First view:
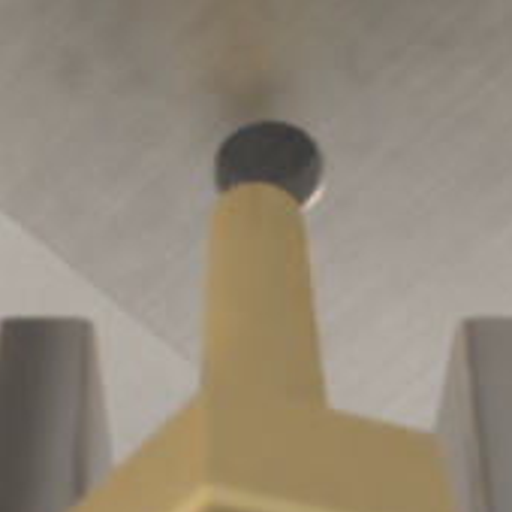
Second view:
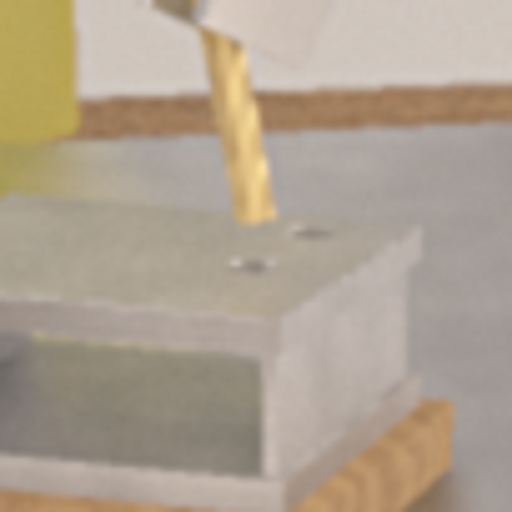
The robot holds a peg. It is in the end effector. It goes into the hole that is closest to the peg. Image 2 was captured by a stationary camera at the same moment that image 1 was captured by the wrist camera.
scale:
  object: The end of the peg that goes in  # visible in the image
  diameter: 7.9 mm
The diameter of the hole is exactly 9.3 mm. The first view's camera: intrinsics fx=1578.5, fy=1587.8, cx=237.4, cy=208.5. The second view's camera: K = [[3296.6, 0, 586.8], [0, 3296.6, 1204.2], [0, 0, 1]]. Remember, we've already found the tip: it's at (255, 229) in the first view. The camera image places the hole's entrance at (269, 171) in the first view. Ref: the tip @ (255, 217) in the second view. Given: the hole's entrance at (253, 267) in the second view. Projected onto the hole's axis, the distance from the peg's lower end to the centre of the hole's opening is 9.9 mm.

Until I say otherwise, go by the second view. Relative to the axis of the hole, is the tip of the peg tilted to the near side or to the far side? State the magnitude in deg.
5° to the far side

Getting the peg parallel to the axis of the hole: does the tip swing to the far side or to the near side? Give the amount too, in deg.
5° to the near side

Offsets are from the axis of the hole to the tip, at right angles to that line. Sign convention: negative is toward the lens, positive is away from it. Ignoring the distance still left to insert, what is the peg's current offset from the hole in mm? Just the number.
-1

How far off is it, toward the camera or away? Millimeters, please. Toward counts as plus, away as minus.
+1 mm

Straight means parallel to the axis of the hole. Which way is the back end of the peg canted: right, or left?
It's canted left.

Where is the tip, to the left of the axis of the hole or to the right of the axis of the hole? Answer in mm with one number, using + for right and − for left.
0

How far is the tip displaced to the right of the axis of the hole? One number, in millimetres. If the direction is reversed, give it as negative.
0
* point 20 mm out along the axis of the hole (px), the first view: (274, 298)
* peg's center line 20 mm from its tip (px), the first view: (259, 326)
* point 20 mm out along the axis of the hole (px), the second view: (252, 162)
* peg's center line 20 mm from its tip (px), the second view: (236, 114)
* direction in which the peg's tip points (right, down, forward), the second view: [0.13, 0.83, 0.54]
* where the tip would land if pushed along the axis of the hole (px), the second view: (256, 268)
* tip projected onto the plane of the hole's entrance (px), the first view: (253, 170)

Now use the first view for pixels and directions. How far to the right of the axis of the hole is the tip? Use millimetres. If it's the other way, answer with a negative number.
-1

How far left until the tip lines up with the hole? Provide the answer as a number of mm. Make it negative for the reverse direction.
-1
